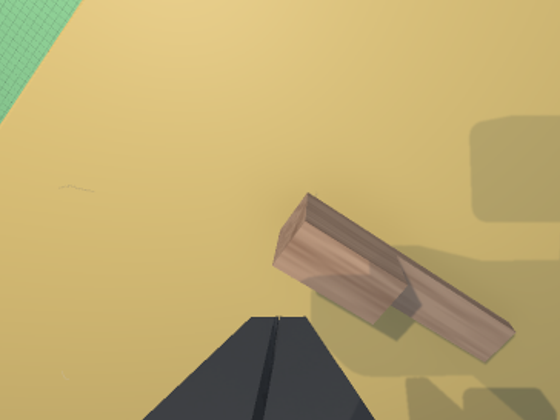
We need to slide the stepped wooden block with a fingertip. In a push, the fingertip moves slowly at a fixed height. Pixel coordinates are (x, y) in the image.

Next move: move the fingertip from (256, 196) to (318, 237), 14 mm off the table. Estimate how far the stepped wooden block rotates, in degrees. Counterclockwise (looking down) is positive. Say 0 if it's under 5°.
0
